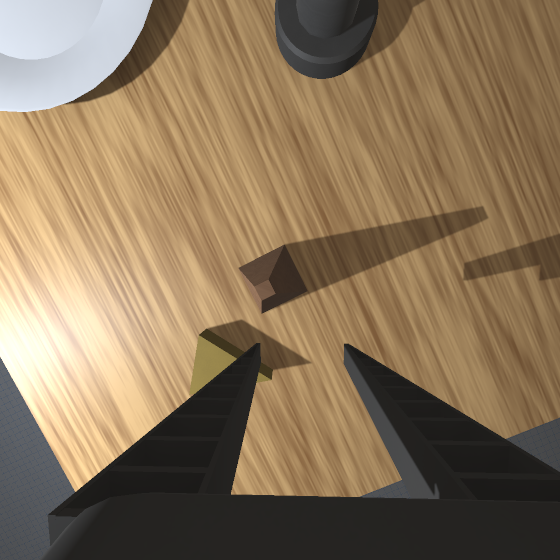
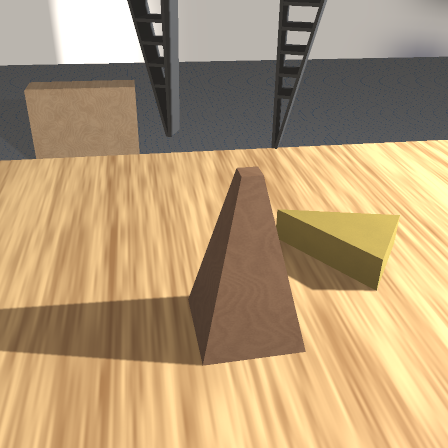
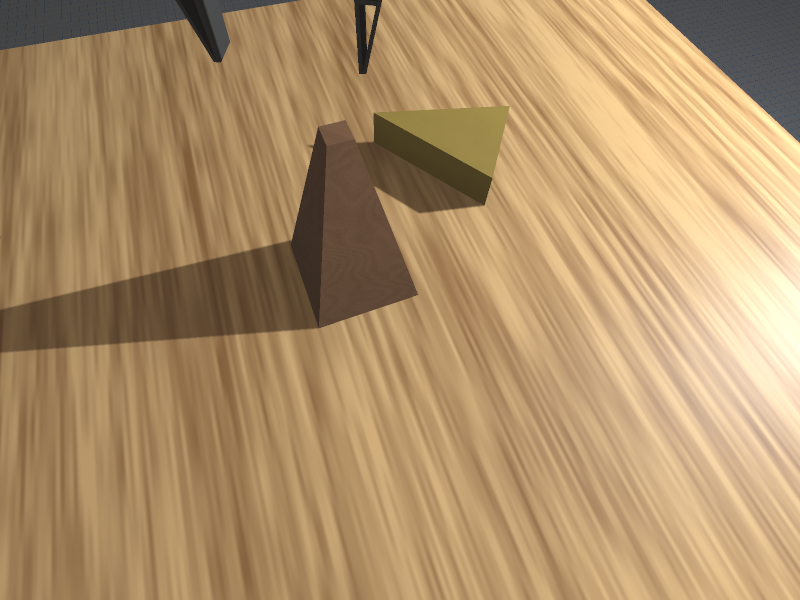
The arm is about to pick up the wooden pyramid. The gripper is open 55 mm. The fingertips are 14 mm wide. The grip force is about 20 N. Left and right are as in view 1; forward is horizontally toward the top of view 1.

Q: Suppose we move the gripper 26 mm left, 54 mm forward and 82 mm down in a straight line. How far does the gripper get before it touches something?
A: About 67 mm
